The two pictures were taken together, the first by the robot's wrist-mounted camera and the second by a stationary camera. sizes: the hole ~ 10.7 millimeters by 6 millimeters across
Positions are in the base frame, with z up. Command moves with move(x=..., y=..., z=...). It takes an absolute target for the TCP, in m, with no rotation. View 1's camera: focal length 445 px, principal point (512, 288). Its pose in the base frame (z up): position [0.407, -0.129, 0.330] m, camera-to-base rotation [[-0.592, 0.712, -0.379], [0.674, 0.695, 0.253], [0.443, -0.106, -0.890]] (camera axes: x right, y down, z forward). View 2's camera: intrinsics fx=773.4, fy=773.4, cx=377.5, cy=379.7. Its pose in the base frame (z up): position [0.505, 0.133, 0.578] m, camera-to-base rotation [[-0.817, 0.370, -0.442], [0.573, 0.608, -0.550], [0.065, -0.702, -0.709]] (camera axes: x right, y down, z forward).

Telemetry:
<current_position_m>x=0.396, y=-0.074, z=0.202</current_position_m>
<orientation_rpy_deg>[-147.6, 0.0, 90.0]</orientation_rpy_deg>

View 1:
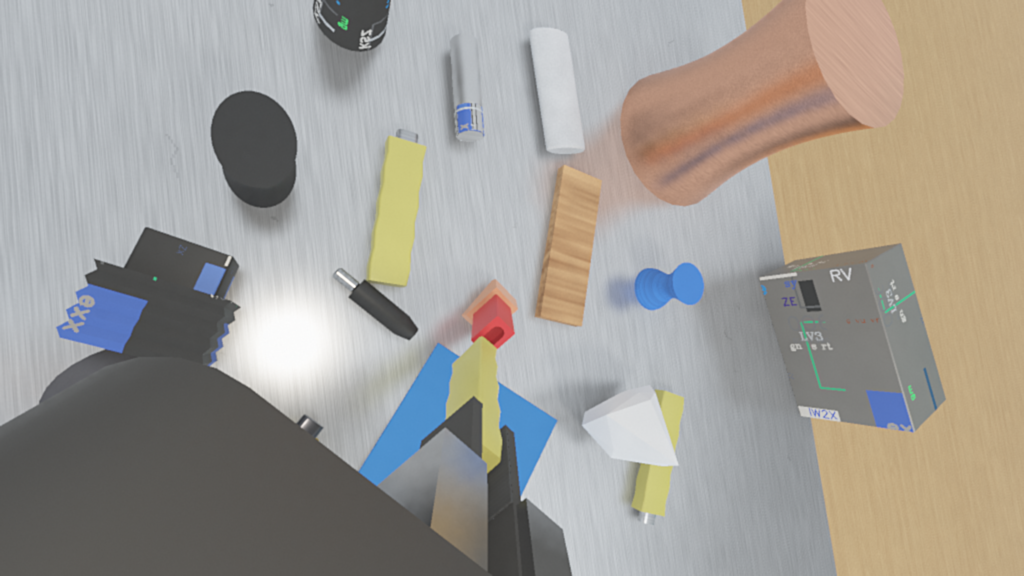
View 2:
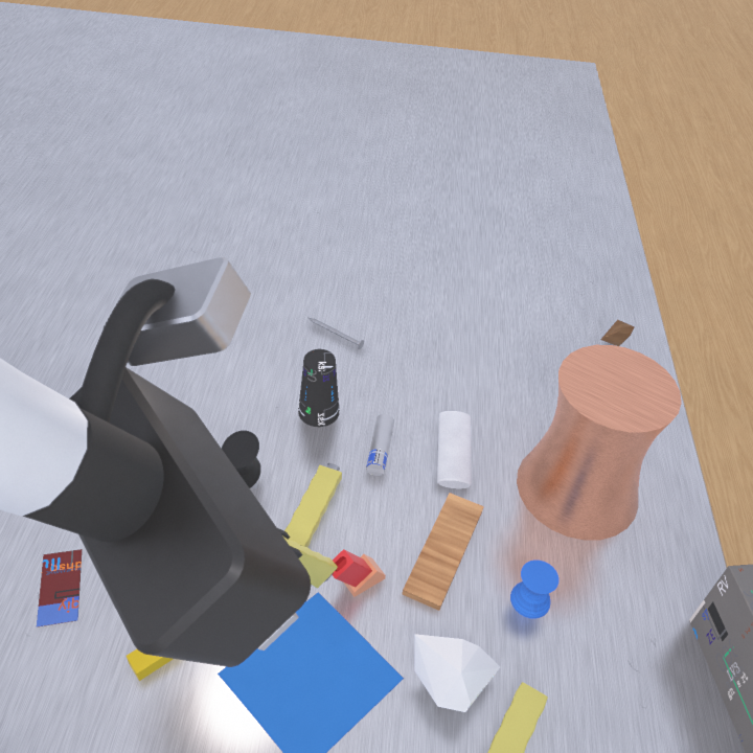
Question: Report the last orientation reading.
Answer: [-147.6, 0.0, 90.0]
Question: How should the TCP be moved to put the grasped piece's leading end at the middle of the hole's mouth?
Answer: move(x=0.387, y=-0.074, z=0.207)
